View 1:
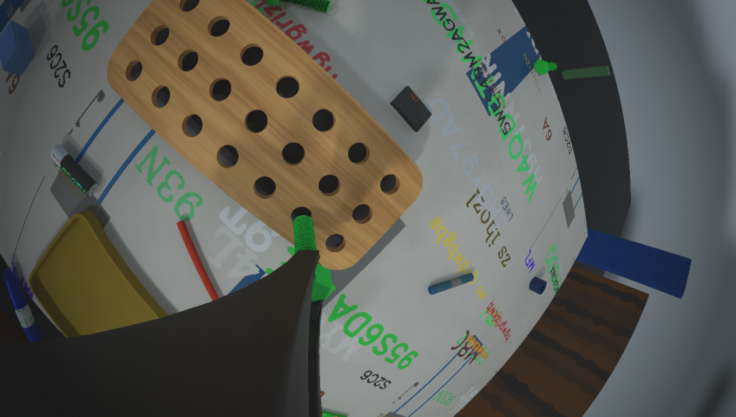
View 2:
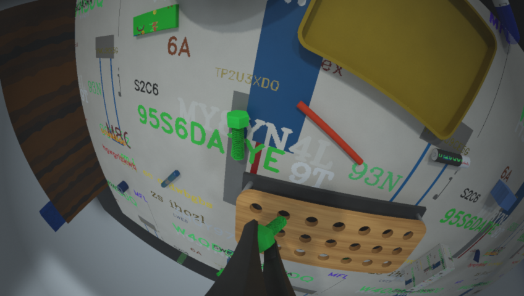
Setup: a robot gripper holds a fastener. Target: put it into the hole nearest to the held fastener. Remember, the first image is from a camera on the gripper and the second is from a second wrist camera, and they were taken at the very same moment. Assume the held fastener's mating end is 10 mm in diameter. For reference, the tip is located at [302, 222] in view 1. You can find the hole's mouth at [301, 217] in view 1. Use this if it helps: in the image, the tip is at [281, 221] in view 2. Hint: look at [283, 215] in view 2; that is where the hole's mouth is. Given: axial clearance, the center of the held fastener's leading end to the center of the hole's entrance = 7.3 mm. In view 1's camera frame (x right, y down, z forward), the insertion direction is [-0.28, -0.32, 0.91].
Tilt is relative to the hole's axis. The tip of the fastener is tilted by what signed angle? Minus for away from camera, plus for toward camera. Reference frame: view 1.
+23°
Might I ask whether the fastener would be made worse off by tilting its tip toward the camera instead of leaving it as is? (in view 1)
Yes
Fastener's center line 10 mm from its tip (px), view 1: [304, 237]
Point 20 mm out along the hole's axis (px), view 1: [303, 233]
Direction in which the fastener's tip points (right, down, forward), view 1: [-0.24, -0.66, 0.71]
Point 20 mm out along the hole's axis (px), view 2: [278, 232]
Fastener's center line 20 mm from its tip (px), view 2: [270, 230]
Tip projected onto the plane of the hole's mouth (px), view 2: [283, 215]
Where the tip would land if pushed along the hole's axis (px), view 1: [302, 217]
